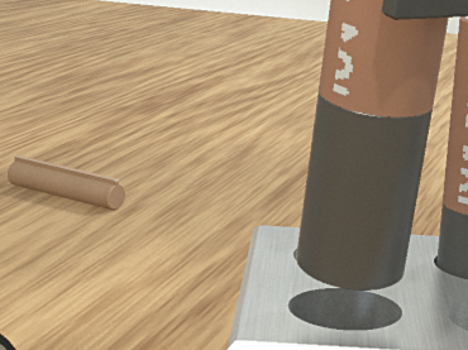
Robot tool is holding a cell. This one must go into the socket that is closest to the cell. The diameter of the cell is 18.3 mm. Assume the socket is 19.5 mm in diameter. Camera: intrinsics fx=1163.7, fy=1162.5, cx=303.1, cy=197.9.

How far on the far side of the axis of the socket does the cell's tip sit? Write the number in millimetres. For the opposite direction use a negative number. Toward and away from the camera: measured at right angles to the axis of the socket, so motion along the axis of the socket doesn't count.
0
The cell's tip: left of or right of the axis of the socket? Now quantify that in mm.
0 mm
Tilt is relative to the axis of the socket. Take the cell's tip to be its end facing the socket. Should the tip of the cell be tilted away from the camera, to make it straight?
No
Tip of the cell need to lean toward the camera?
Yes
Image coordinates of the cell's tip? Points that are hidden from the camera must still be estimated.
(349, 266)
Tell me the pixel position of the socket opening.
(345, 308)
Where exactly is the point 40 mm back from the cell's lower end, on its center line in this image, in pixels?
(385, 36)
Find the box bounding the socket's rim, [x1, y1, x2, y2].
[288, 288, 402, 330]
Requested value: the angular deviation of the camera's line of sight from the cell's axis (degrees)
64.2°
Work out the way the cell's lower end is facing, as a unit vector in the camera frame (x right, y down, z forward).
[-0.12, 0.91, 0.39]
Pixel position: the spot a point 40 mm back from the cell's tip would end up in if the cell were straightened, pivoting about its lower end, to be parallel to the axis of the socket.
(366, 28)
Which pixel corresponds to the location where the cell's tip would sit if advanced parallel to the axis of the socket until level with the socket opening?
(346, 308)
